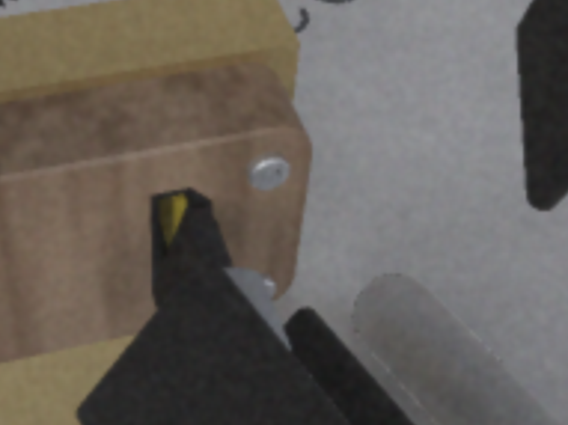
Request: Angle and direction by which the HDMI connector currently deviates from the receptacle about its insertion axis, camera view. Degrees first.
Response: 16° clockwise
